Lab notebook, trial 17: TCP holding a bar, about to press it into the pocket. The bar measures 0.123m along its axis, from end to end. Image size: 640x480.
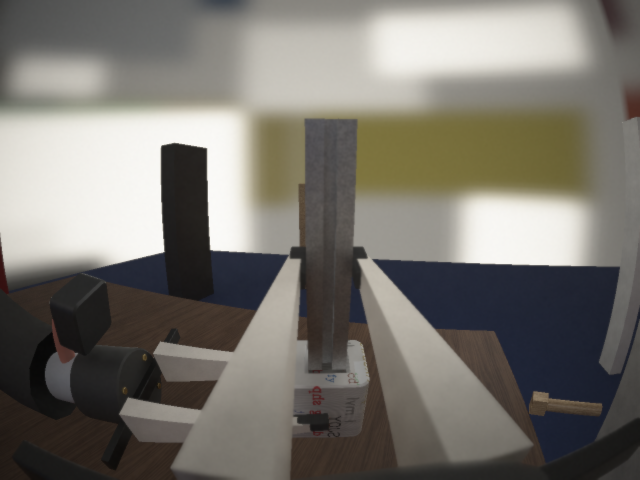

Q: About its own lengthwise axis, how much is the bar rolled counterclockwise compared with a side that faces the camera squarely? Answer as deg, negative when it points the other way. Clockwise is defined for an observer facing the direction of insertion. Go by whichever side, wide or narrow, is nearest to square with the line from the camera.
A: 3
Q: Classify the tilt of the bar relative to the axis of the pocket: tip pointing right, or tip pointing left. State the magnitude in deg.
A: 0 degrees
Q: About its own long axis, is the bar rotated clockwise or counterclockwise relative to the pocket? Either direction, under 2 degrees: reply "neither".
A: neither
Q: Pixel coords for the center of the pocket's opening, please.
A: [326, 358]
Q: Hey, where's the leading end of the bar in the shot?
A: [326, 357]
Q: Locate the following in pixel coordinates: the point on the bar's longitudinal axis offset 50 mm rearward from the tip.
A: [327, 279]
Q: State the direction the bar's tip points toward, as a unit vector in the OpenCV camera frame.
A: [0.00, 0.93, 0.36]
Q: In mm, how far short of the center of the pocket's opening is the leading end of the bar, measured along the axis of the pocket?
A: 2.1 mm
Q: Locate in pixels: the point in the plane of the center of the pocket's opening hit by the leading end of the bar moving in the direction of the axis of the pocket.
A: [326, 360]
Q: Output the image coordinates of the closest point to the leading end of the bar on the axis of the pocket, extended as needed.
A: [326, 355]
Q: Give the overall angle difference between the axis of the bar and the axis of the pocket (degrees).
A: 0 degrees
